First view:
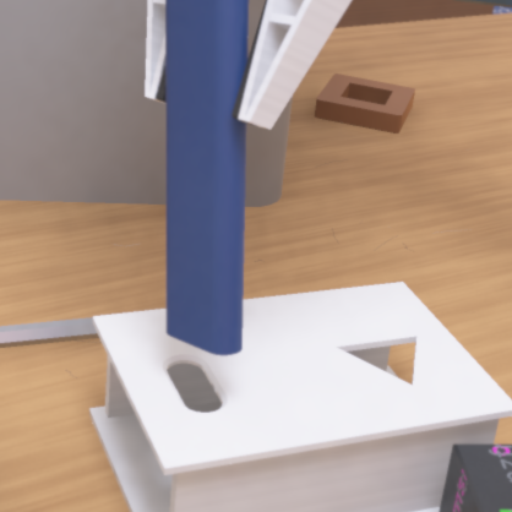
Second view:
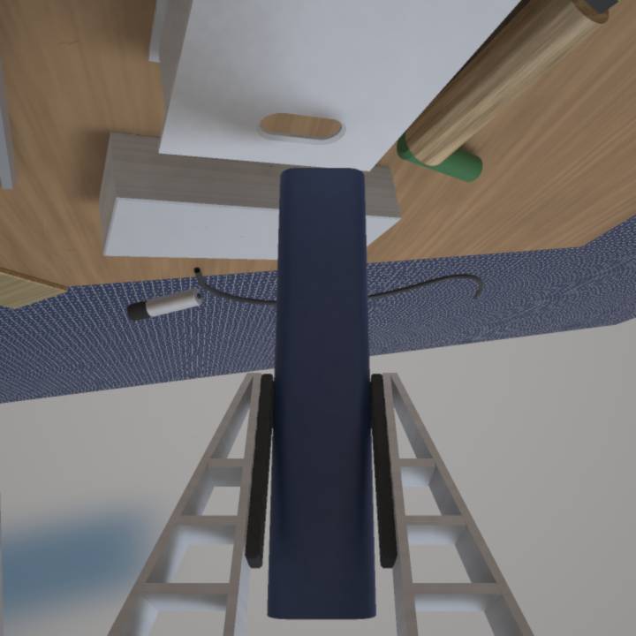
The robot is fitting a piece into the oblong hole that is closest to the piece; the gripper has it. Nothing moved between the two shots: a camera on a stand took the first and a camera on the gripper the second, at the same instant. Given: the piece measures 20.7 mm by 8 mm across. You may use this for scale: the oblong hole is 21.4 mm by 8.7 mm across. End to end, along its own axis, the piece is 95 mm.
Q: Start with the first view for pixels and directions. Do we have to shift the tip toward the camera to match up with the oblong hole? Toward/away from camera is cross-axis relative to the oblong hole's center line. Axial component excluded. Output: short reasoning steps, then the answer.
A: The first view: tip at (203, 340), oblong hole at (194, 382)
The second view: tip at (322, 177), oblong hole at (302, 129)
Let g be the gap along the axis, d the offset away from the first view's camera, and s the offset to the right in the first view
s ≈ 1.3 mm
In the first view it looks 9.4 mm out along the axis: 0.83 g + 0.56 d = 9.4
In the second view it looks 11.6 mm out along the axis: 0.83 g - 0.42 d - 0.37 s = 11.6
Solving: g = 13.2 mm, d = -2.7 mm
So: No
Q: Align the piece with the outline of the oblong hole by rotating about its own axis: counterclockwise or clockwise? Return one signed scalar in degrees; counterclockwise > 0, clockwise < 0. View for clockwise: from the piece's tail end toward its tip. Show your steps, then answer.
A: Across its tip, its midline runs from (190, 344) to (217, 335)
Matched to the oblong hole, that would run from (186, 342) to (221, 337)
So it's rolled about 24° counterclockwise
So: -24
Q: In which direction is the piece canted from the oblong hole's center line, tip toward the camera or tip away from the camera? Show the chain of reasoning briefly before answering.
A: If it were straight, the piece would be seen about 58° from end-on
It's seen about 68° from end-on
Its tail end leans 68 - 58 = 10° away from the camera, so its tip points toward the camera
So: Toward
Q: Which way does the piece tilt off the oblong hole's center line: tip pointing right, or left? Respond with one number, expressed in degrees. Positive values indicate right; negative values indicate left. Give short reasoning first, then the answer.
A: Tip at (203, 340)
50 mm back along its center line: (205, 115)
If it were straight, that would be at (222, 128)
The difference has a component of 17.6 px left
At about 4.95 px/mm, that's 17.6 / 4.95 = 3.6 mm
Its tail end leans asin(3.6 / 50) = 4° that way, so its tip points right
So: 4
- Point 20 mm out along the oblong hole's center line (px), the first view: (200, 306)
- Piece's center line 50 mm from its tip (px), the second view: (322, 378)
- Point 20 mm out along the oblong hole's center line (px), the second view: (315, 202)
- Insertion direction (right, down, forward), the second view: [-0.17, -0.96, 0.23]
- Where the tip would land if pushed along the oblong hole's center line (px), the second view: (313, 130)
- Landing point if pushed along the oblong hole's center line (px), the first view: (199, 389)
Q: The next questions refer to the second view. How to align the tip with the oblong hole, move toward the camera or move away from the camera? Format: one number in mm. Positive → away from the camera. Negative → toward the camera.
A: -1.2
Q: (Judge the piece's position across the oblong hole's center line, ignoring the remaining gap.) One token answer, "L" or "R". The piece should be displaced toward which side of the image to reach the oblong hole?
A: L
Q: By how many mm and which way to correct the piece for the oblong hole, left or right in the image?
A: 2.7 mm left
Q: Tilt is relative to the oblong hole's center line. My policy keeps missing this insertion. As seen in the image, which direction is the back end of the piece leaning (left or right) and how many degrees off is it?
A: Left, 9 degrees
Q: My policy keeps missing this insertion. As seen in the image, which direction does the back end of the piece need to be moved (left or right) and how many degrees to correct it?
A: Right, 9 degrees
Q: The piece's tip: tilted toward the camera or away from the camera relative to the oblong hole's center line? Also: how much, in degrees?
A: Away, 5°
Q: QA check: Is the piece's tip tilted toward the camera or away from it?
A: The tip is tilted 5° away from the camera.
